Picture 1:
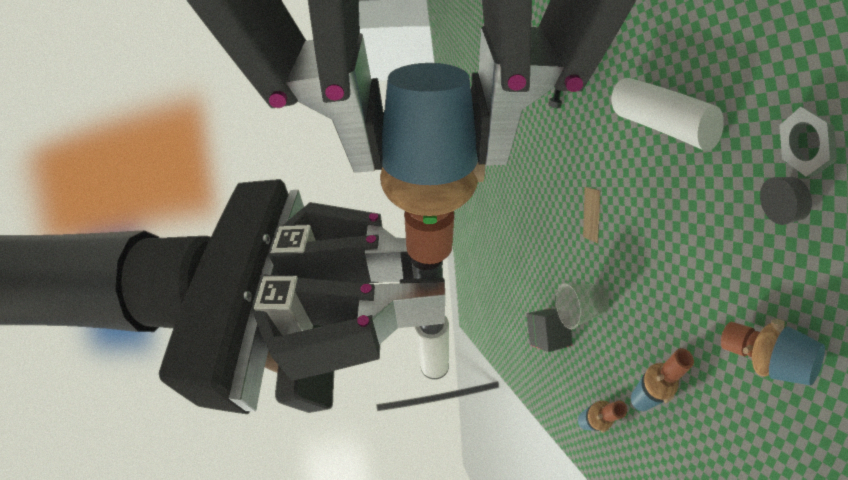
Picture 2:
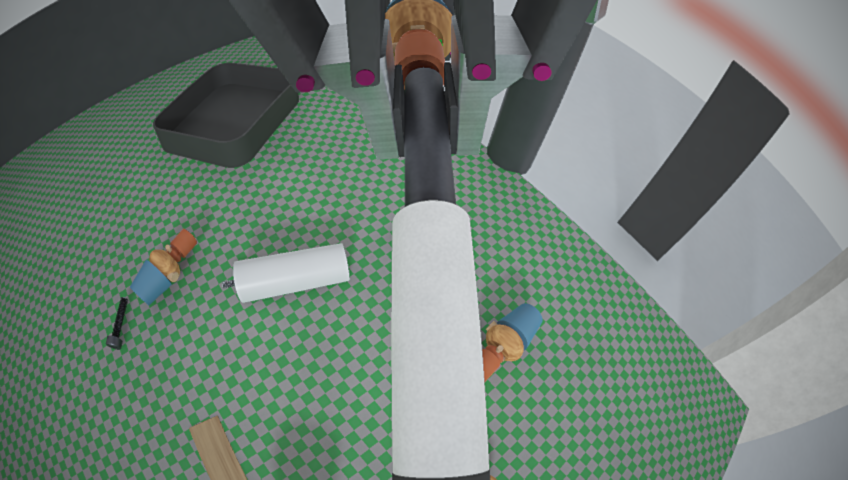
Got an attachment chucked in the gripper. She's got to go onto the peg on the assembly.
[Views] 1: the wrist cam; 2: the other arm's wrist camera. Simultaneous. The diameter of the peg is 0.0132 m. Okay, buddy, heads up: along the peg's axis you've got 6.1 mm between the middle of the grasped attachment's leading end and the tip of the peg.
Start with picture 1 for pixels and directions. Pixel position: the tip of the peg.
(426, 258)
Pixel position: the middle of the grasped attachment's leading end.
(429, 246)
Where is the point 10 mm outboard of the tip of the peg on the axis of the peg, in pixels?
(425, 242)
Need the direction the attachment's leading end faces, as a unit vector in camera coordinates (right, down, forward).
[0.02, 0.68, 0.74]
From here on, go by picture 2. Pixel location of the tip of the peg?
(423, 83)
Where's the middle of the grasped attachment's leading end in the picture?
(420, 76)
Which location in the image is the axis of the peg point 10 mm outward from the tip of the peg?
(423, 67)
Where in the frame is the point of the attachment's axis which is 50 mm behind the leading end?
(417, 20)
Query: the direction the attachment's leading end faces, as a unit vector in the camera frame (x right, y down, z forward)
[0.03, 0.85, -0.52]
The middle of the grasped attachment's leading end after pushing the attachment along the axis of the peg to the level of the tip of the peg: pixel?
(421, 86)
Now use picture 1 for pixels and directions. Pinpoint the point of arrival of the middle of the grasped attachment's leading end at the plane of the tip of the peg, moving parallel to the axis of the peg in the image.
(429, 256)
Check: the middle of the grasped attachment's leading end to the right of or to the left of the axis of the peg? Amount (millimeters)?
Right, 1 mm
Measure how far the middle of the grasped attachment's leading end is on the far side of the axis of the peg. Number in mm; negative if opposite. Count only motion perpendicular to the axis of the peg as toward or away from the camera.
+1
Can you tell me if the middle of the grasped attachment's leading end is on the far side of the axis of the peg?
Yes
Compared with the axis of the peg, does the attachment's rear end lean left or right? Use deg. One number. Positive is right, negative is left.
+2
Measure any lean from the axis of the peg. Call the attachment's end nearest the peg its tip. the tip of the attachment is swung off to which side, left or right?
left
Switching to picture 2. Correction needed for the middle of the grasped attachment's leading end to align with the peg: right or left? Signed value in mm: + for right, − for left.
+1
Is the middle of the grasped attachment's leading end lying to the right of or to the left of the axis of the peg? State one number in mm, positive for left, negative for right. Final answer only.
+1
